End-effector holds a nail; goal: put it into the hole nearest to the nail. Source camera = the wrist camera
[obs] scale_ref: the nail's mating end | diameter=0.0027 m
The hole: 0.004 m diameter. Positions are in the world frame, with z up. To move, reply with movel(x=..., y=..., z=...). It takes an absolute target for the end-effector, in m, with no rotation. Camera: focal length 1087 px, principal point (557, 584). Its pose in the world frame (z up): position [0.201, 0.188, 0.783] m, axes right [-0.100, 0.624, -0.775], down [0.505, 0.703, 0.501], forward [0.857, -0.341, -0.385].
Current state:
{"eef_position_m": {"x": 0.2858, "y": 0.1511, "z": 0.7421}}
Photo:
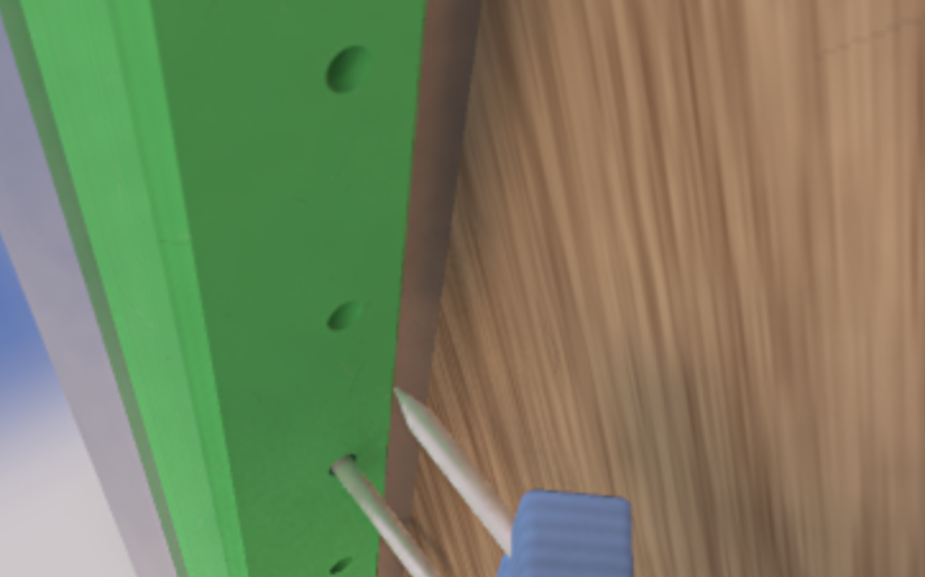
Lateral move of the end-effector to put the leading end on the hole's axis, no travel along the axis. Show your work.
Now at {"x": 0.2858, "y": 0.1511, "z": 0.7421}
Move by {"x": -0.0004, "y": 0.0000, "z": -0.0003}
x: 0.2858 - 0.0004 = 0.2854
y: 0.1511 + 0.0000 = 0.1511
z: 0.7421 - 0.0003 = 0.7418
Answer: movel(x=0.2854, y=0.1511, z=0.7418)
